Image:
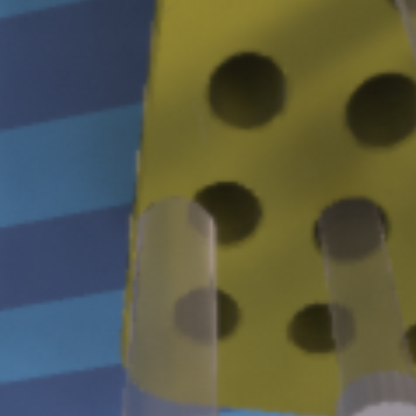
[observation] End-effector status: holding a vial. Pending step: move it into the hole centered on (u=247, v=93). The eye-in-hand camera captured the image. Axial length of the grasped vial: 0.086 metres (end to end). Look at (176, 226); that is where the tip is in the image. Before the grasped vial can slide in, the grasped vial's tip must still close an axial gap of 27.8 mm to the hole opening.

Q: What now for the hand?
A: Shift the vial 10 mm right and 4 mm closer to the camera. Then slide it straight in.
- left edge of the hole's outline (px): (207, 94)
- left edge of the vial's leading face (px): (142, 227)
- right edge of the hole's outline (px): (287, 93)
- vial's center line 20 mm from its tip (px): (173, 320)
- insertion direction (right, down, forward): [0.00, -0.72, 0.70]
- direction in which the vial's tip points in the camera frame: [0.00, -0.71, 0.70]
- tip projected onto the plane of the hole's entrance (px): (179, 123)
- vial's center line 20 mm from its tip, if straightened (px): (173, 321)
